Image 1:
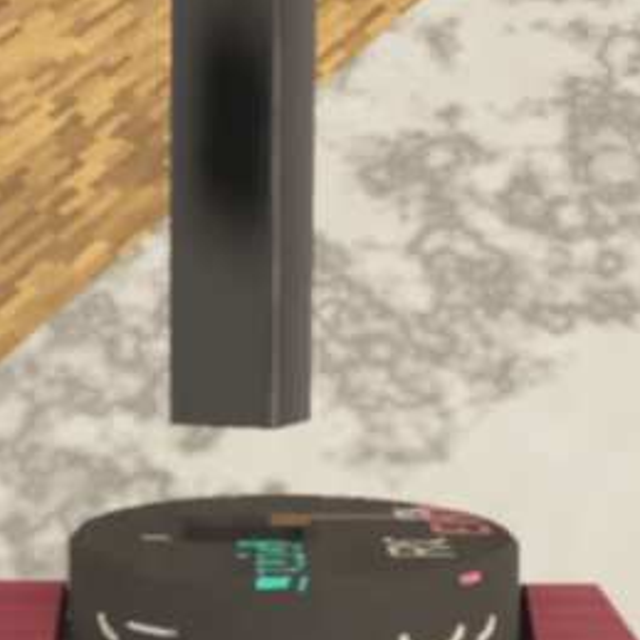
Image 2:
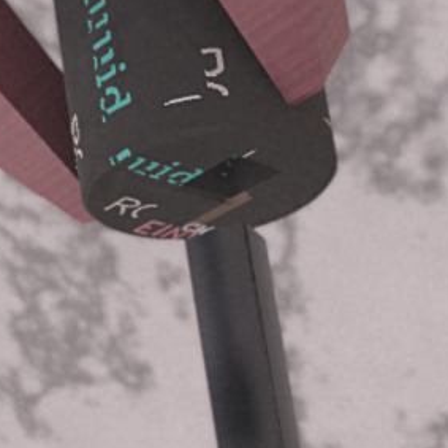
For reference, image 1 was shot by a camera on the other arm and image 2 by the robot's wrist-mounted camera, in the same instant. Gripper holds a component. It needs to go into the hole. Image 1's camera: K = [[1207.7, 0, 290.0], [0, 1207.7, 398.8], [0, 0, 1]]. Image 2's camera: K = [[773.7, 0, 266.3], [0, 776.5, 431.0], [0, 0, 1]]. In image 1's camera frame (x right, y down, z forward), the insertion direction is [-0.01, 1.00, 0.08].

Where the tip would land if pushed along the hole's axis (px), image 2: (215, 175)
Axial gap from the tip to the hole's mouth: 10.2 mm

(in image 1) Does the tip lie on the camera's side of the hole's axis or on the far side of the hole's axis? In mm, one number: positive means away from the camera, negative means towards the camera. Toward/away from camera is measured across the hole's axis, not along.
-4.2

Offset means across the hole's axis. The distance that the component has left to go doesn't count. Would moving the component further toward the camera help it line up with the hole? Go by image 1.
No
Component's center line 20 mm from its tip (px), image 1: (243, 192)
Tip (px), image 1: (241, 422)
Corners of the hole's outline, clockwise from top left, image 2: (180, 188), (235, 157), (284, 175), (231, 203)
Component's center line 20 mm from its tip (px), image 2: (247, 369)
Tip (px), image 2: (225, 240)
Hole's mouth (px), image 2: (233, 182)
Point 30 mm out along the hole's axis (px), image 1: (246, 199)
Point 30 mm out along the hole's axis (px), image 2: (264, 368)
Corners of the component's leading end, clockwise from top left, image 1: (165, 424), (212, 415), (313, 419), (275, 430)
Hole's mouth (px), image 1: (243, 527)
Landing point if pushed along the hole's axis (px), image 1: (240, 536)

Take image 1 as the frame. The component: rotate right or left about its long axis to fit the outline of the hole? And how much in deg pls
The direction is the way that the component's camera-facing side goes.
21.0° right
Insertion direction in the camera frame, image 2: [-0.16, -0.98, 0.09]

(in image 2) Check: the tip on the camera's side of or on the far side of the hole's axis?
Camera's side
